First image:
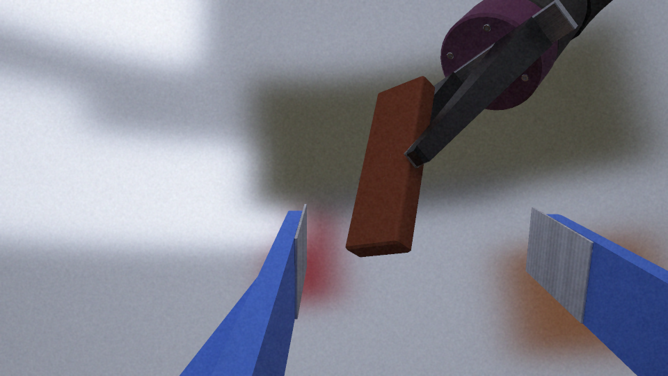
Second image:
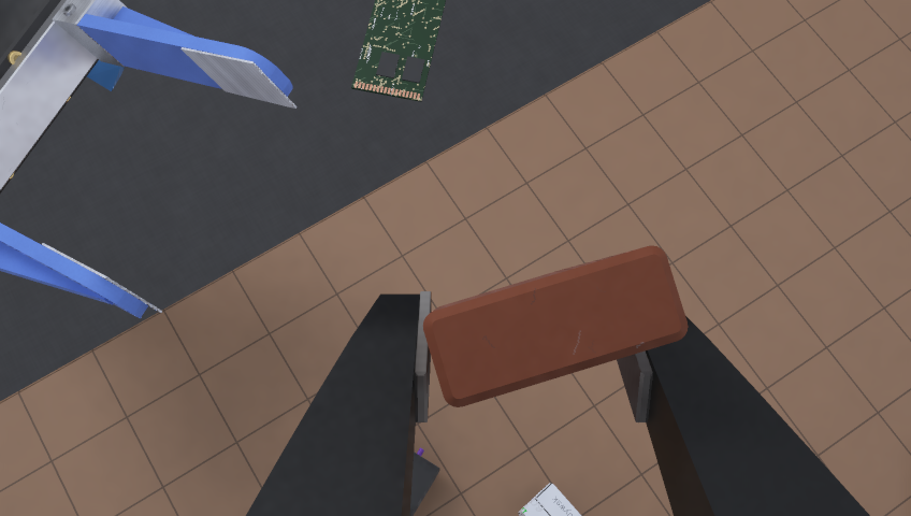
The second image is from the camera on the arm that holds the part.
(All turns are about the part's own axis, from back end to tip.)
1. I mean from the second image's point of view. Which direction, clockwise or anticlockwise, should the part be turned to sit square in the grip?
Clockwise
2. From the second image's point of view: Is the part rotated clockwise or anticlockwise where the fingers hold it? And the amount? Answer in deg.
17° anticlockwise
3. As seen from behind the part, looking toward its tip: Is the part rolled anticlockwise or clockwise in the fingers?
Anticlockwise
